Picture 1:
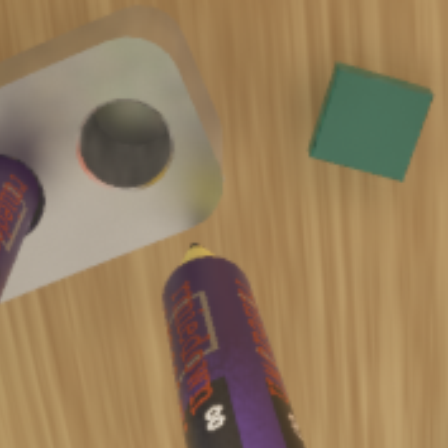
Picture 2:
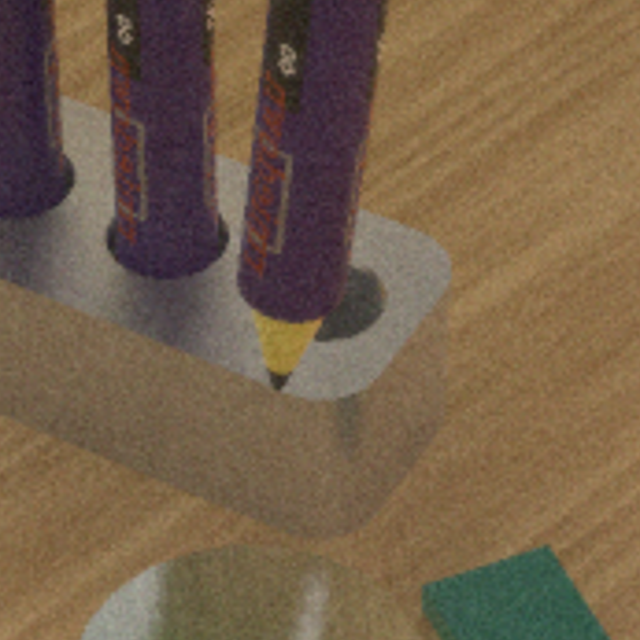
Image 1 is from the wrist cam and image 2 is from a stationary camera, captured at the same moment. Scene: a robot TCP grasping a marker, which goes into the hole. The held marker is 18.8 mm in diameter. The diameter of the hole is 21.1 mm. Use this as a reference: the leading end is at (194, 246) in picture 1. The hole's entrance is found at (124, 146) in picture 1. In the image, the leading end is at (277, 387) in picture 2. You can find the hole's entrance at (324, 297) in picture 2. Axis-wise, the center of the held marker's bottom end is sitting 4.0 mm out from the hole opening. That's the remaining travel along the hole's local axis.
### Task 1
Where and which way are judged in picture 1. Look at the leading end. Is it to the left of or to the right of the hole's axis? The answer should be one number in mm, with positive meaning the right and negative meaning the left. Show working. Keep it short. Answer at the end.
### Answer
Leading end at (194, 246), hole at (124, 146)
Gap along the axis ≈ 4.0 mm
Pushed straight in, it lands at (194, 239)
Its miss has a component of 81.9 px to the right
Scale that way ≈ 4.3 px/mm
Offset = 81.9 / 4.3 = 19.0 mm
So: 19.0
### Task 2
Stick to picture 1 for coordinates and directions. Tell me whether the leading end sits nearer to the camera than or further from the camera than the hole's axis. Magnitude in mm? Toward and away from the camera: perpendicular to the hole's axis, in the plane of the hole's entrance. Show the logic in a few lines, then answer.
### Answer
Picture 1: leading end at (194, 246), hole at (124, 146)
Picture 2: leading end at (277, 387), hole at (324, 297)
Let g be the gap along the axis, d the offset away from picture 1's camera, and s the offset to the right in picture 1
s ≈ 19.0 mm
In picture 1 it looks 18.6 mm out along the axis: 0.33 g + 0.94 d - 0.11 s = 18.6
In picture 2 it looks -15.8 mm out along the axis: 0.72 g - 0.36 d - 0.59 s = -15.8
Solving: g = 3.9 mm, d = 20.6 mm
So: further, 20.6 mm
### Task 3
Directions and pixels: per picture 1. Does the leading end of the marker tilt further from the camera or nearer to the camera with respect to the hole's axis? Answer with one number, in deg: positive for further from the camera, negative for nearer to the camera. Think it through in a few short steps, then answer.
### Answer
Leading end at (194, 246)
50 mm back along its center line: (219, 348)
If it were straight, that would be at (190, 354)
The difference has a component of 8.6 px nearer to the camera
At about 4.56 px/mm, that's 8.6 / 4.56 = 1.9 mm
Its rear end leans asin(1.9 / 50) = 2° that way, so its leading end points further from the camera
So: 2
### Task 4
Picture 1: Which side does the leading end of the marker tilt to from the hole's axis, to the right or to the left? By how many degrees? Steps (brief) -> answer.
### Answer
Leading end at (194, 246)
50 mm back along its center line: (219, 348)
If it were straight, that would be at (190, 354)
The difference has a component of 28.1 px to the right
At about 5.24 px/mm, that's 28.1 / 5.24 = 5.4 mm
Its rear end leans asin(5.4 / 50) = 6° that way, so its leading end points to the left
So: left, 6 degrees
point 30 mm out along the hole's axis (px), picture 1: (112, 194)
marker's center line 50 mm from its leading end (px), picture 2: (303, 190)
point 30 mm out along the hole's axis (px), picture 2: (325, 173)
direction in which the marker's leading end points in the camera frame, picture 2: [-0.08, 0.57, 0.82]
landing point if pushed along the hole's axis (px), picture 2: (277, 402)
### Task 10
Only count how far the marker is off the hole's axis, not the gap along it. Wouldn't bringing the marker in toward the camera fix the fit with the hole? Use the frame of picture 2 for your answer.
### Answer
No
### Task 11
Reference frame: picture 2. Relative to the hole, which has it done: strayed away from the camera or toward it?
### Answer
toward
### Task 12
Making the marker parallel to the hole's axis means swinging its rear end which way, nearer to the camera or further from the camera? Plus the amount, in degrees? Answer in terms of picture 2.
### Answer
further, 4 degrees
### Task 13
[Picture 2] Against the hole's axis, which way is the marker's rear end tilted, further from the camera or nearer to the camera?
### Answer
nearer
